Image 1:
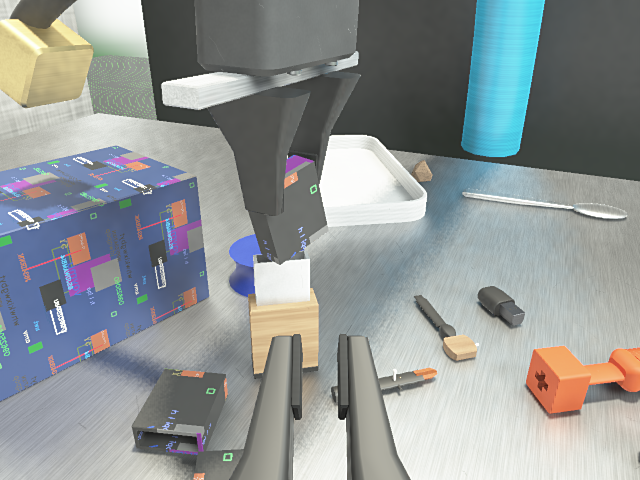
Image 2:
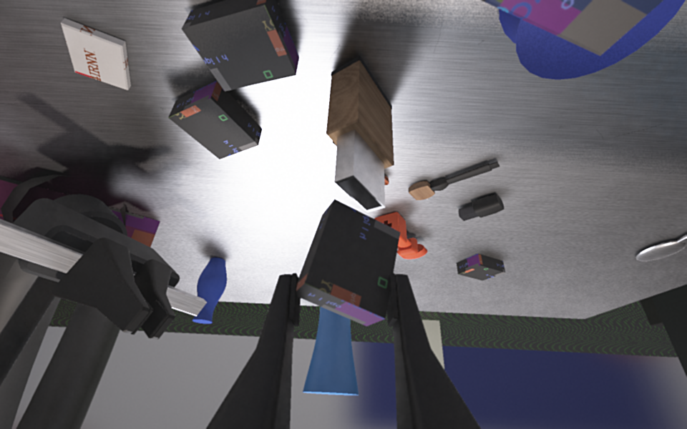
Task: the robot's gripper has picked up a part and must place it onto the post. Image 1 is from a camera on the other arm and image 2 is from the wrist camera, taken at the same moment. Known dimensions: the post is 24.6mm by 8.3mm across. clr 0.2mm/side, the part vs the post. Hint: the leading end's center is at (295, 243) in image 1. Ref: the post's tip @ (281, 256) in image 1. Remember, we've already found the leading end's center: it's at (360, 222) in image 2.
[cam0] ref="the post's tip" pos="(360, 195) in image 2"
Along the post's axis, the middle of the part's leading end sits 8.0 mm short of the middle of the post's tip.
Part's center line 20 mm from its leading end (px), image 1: (285, 204)
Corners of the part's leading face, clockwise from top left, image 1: (261, 255), (309, 223), (328, 231), (280, 265)
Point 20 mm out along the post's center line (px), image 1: (279, 216)
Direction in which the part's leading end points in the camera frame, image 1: [0.18, 0.80, 0.57]
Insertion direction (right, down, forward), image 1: [-0.01, 0.89, 0.45]
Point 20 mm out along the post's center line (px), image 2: (360, 242)
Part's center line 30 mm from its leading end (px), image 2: (341, 292)
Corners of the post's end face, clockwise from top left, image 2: (333, 182), (353, 175), (385, 207), (367, 212)
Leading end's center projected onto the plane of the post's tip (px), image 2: (361, 205)
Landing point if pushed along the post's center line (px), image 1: (296, 259)
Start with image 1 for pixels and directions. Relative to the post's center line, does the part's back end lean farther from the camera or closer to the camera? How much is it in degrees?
Closer, 8 degrees
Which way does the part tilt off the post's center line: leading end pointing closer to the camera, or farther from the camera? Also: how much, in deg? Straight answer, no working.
Farther, 8 degrees
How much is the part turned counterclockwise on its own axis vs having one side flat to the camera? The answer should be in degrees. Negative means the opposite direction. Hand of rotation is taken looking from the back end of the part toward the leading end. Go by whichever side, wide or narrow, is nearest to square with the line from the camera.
33
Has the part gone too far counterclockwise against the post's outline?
Yes
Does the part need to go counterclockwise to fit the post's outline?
No
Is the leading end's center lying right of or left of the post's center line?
Right
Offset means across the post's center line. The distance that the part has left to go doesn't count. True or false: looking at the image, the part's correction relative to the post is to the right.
False
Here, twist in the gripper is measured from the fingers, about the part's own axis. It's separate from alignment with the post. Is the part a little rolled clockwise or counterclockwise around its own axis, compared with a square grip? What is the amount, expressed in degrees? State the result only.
Clockwise, 26 degrees
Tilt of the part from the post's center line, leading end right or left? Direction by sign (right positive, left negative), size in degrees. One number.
11
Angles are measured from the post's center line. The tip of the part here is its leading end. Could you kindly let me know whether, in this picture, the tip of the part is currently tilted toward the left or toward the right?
The tip is tilted toward the right.
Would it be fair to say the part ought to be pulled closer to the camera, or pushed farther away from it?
pushed
